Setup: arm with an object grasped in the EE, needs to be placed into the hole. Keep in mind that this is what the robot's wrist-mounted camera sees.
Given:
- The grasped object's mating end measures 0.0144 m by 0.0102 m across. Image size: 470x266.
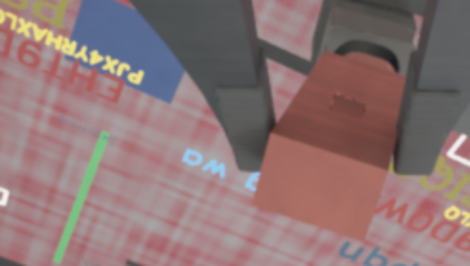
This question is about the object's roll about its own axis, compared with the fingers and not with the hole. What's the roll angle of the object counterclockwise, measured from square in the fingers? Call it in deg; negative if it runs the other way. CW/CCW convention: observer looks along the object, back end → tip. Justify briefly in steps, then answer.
Across its tip, its midline runs from (337, 66) to (394, 84)
Square in the fingers, that would run from (336, 74) to (395, 77)
So it's rolled about 15° clockwise
Answer: -15
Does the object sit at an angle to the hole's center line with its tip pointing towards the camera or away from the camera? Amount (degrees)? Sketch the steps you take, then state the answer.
Tip at (365, 75)
50 mm back along its center line: (332, 155)
If it were straight, that would be at (375, 185)
The difference has a component of 30.6 px towards the camera
At about 5.02 px/mm, that's 30.6 / 5.02 = 6.1 mm
Its back end leans asin(6.1 / 50) = 7° that way, so its tip points away from the camera
Answer: 7° away
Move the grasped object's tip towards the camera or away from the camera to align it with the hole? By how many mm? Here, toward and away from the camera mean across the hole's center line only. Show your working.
Tip at (365, 75), hole at (364, 67)
Gap along the axis ≈ 7.2 mm
Pushed straight in, it lands at (364, 64)
Its miss has a component of 3.0 px towards the camera
Scale that way ≈ 3.95 px/mm
Offset = 3.0 / 3.95 = 0.8 mm
Answer: 0.8 mm away
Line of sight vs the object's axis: 17°
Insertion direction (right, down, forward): [0.01, -0.48, 0.88]
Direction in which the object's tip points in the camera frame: [0.16, -0.38, 0.91]
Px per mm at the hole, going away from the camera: 3.9
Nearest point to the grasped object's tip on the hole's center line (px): (365, 78)
